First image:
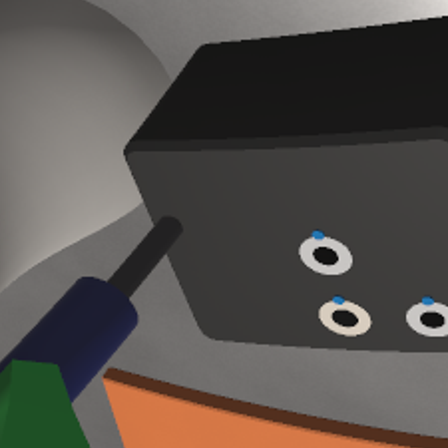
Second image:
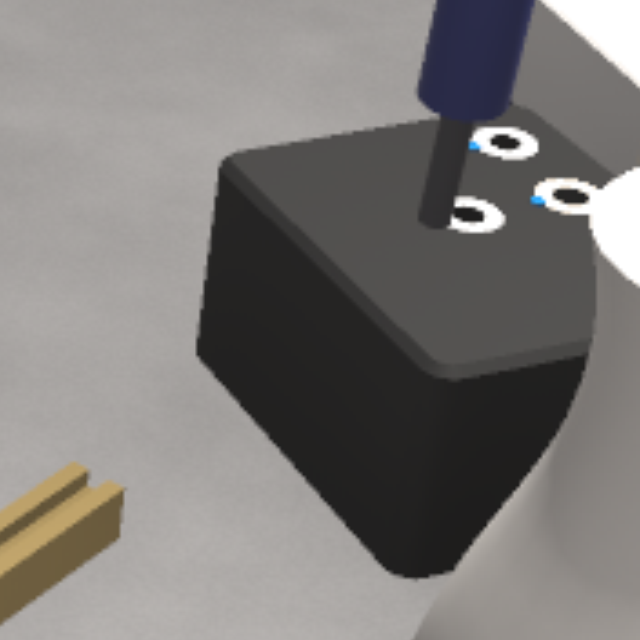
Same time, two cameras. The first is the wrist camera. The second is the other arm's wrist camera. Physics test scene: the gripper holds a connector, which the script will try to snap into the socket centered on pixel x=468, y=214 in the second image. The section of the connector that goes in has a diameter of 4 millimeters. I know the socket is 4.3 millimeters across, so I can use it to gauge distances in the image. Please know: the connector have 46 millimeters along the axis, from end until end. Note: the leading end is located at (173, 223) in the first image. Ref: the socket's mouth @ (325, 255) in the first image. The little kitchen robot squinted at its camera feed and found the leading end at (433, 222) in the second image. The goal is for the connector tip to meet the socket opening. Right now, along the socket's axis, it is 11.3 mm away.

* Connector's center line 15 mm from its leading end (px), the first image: (118, 289)
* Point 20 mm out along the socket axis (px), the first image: (282, 350)
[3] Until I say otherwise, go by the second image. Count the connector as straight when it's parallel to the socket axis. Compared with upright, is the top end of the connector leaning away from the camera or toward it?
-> toward
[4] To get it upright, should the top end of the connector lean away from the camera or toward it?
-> away
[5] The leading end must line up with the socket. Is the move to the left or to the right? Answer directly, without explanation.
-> Right
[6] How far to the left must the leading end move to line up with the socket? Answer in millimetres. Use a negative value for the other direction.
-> -4
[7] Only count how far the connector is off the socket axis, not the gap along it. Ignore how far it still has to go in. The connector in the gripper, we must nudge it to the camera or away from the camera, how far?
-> Away from the camera, 24 mm.
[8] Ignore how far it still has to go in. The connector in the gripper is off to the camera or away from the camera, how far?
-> To the camera, 24 mm.
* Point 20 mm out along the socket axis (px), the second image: (495, 76)
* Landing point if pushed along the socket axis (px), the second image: (418, 302)
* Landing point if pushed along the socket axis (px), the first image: (203, 175)
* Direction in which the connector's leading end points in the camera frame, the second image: [-0.01, 0.78, 0.62]
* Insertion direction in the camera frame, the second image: [0.00, 0.84, 0.55]
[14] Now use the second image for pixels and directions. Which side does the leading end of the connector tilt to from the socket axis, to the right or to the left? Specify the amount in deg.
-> 2.2° left
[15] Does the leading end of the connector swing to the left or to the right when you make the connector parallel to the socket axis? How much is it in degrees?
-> 2.2° right
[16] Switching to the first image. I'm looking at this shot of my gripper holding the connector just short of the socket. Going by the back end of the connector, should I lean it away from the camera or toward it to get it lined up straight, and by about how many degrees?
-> Toward the camera, 2.0°
